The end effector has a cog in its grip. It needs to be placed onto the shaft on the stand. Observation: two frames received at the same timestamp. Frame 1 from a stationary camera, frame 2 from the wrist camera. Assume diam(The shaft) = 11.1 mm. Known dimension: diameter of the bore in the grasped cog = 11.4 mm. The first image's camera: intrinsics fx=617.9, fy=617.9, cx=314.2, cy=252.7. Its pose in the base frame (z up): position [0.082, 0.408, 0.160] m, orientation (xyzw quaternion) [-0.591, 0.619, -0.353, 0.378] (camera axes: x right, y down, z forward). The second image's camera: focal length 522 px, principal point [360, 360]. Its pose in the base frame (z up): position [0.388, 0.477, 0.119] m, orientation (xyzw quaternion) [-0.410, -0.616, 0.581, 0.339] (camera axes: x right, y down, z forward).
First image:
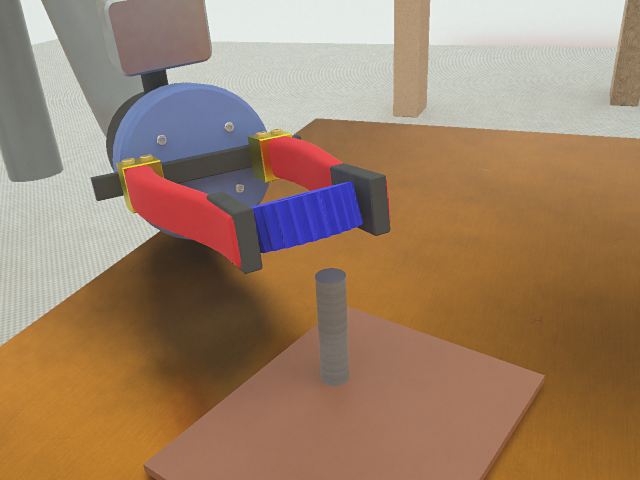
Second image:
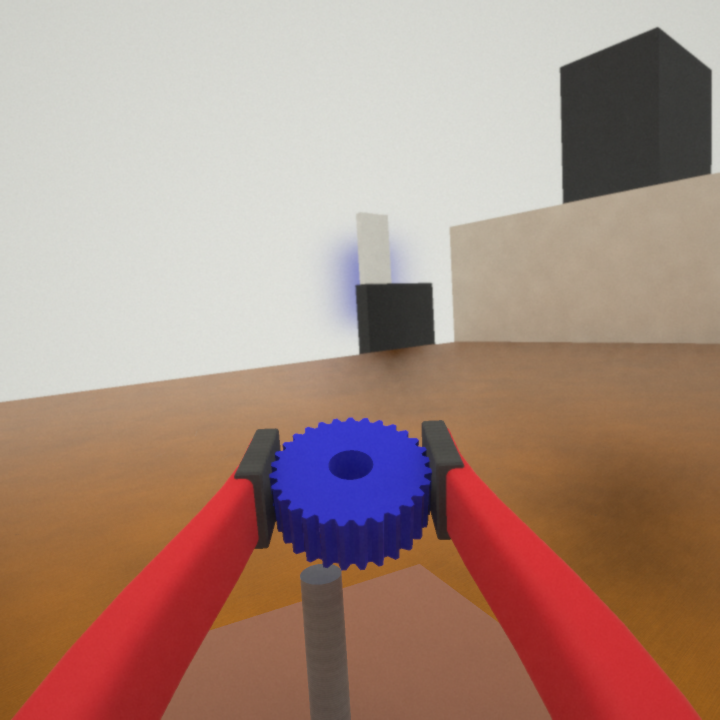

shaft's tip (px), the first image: [330, 275]
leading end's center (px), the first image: [304, 238]
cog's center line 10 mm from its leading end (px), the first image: [296, 209]
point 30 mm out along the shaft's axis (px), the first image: [327, 198]
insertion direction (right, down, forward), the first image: [0.05, 0.88, 0.47]
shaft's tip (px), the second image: [320, 573]
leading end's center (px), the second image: [352, 506]
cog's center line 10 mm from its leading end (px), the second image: [351, 477]
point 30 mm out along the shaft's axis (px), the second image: [313, 464]
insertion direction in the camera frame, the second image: [0.06, 0.99, 0.10]
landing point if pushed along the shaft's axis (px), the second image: [356, 570]
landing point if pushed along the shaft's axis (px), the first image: [307, 283]

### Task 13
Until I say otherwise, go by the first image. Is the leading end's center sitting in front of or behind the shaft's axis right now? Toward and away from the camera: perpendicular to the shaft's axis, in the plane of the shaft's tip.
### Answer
in front

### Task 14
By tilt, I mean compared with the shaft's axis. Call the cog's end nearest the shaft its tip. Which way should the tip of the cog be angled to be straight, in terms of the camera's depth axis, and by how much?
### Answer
Away from the camera, 21°

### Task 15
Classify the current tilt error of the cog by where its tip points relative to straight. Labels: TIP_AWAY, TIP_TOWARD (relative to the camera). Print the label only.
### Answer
TIP_TOWARD

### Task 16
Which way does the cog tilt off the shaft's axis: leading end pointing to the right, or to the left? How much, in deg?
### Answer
right, 12°
